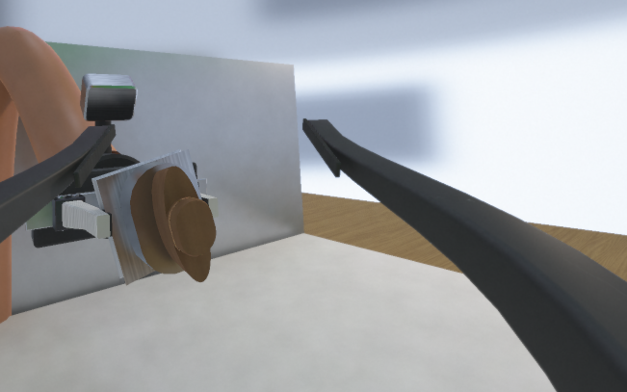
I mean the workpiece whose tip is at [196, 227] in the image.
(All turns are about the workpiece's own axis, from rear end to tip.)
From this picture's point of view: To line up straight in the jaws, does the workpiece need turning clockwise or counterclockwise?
clockwise
